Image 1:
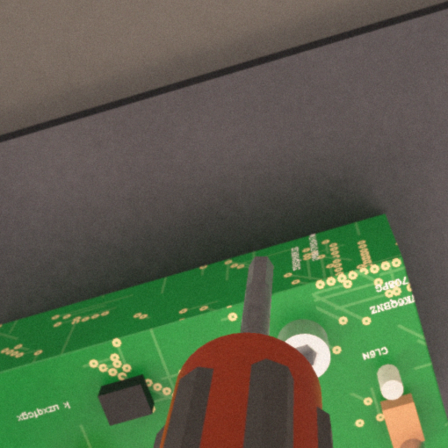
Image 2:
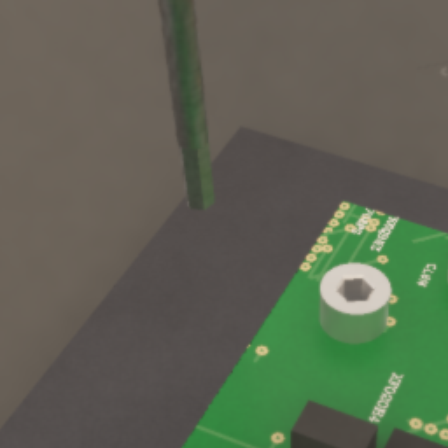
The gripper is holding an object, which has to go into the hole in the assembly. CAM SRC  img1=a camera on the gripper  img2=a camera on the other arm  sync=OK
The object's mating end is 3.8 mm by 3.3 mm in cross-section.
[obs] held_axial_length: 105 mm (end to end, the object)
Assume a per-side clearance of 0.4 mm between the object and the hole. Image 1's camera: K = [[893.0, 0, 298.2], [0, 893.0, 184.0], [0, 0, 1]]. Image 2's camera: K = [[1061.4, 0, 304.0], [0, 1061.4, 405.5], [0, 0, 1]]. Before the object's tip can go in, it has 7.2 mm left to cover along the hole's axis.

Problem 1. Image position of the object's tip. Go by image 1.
(261, 265)
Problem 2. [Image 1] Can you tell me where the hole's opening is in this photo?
(304, 357)
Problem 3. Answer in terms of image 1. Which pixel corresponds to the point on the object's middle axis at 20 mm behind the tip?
(255, 324)
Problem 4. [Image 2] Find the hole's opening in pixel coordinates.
(355, 288)
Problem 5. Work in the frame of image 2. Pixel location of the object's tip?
(200, 201)
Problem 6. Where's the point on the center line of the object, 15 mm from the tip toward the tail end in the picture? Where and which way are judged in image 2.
(188, 104)
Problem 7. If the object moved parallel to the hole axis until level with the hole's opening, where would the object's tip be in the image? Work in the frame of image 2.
(203, 243)
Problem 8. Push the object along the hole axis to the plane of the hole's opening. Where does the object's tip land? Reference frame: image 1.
(261, 248)
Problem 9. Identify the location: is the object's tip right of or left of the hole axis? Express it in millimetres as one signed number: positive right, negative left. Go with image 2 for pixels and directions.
-19.7
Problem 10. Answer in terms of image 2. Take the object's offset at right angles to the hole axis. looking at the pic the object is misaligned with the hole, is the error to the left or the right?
to the left
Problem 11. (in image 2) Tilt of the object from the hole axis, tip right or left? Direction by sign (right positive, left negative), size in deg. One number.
+1
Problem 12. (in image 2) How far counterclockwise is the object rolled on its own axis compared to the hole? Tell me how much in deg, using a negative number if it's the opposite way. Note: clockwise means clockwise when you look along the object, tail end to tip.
-16
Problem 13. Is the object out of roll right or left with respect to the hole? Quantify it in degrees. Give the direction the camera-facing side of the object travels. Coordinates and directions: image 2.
16 degrees left
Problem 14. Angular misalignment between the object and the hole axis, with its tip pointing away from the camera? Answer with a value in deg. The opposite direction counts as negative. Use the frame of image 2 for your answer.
+2
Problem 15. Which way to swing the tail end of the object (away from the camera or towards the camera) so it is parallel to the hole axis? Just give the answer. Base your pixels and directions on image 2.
away
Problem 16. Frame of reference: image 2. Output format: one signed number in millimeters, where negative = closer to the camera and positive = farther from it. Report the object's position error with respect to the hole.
8.3
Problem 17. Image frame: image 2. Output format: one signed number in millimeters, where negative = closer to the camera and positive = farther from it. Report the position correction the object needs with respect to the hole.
-8.3
